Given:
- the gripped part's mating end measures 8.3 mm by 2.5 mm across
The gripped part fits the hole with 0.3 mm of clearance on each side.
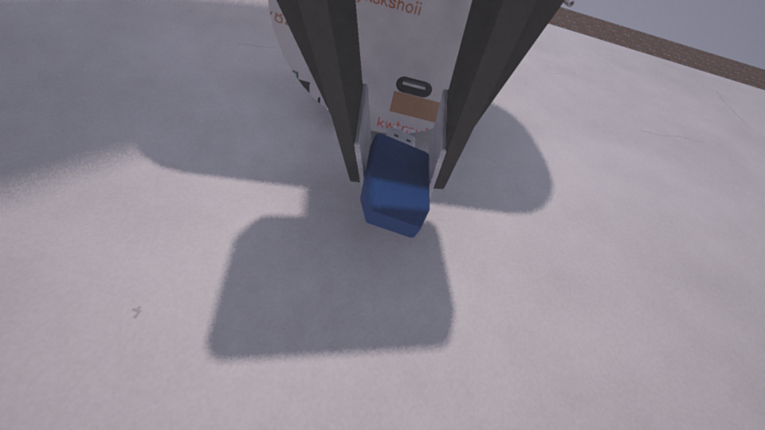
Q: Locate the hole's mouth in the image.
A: (414, 87)
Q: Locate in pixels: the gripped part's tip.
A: (401, 134)
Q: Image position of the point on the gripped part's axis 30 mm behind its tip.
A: (394, 215)
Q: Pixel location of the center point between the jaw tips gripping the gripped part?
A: (398, 169)
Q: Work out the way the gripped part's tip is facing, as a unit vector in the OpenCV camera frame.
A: [0.09, -0.74, 0.67]
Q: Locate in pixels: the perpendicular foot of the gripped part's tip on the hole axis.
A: (410, 111)
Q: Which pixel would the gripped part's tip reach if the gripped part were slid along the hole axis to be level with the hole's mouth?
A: (405, 109)
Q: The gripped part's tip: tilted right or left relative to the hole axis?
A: left
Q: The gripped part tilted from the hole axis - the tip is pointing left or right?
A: left
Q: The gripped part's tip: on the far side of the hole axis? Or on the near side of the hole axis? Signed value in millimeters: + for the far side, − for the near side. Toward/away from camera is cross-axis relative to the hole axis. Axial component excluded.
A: 7
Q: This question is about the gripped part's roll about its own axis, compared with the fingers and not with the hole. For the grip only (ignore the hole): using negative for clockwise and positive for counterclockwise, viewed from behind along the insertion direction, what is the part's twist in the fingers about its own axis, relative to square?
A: -21.0°
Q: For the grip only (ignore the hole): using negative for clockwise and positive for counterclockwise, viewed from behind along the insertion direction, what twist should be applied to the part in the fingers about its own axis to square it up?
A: 21.0°
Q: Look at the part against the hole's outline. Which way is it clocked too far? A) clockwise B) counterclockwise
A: A
